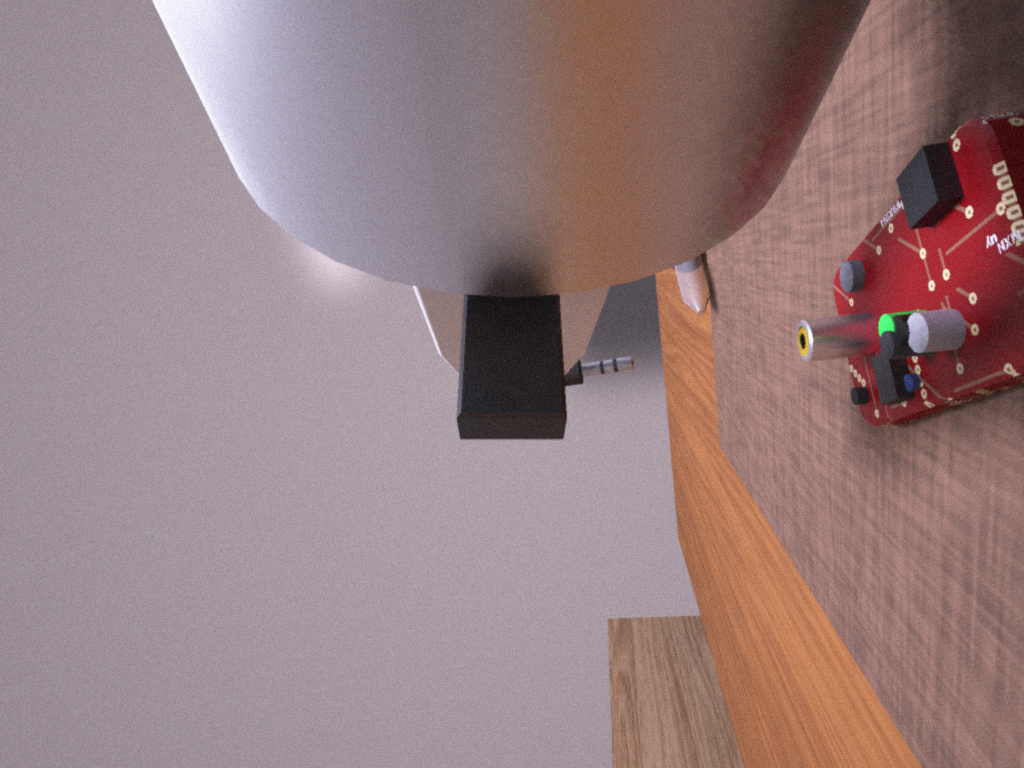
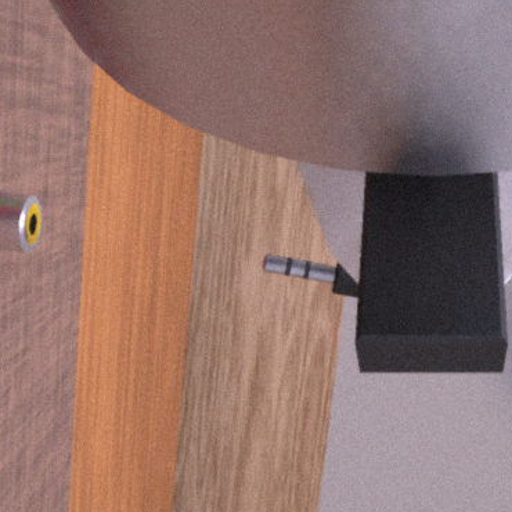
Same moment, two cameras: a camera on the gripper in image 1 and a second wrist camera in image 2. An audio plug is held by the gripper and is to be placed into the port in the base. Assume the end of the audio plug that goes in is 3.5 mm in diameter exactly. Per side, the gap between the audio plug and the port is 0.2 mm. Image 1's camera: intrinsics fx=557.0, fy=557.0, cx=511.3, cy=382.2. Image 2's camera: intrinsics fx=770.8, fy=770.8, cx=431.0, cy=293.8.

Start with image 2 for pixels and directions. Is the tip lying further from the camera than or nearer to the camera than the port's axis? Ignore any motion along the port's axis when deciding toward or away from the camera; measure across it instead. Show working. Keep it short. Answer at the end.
Image 2: tip at [263, 262], port at [32, 224]
Image 1: tip at [633, 362], port at [803, 341]
Let g be the gap along the axis, d the offset away from image 2's camera, and s the offset downward in image 2
s ≈ 2.0 mm
In image 2 it looks 39.0 mm out along the axis: 0.95 g + 0.31 d = 39.0
In image 1 it looks 0.6 mm across the axis (down is positive): 0.93 d - 0.37 s = 0.6
Solving: g = 40.6 mm, d = 1.4 mm
Answer: Further
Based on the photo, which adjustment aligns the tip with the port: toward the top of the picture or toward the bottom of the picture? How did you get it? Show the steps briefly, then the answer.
Tip at [263, 262], port at [32, 224]
Gap along the axis ≈ 40.5 mm
Pushed straight in, it lands at [34, 235]
Its miss has a component of 11.0 px toward the bottom of the picture
Scale that way ≈ 5.59 px/mm
Offset = 11.0 / 5.59 = 2.0 mm
Answer: Up
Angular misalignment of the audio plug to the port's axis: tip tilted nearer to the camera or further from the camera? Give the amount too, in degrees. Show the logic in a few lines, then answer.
If it were straight, the audio plug would be seen about 87° from end-on
It's seen about 92° from end-on
Its back end leans 92 - 87 = 5° further from the camera, so its tip points nearer to the camera
Answer: Nearer, 5°
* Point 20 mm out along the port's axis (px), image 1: [717, 350]
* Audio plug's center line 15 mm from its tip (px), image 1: [577, 371]
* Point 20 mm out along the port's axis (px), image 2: [149, 238]
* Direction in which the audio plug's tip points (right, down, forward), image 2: [-0.95, -0.18, -0.25]
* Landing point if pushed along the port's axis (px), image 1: [799, 344]
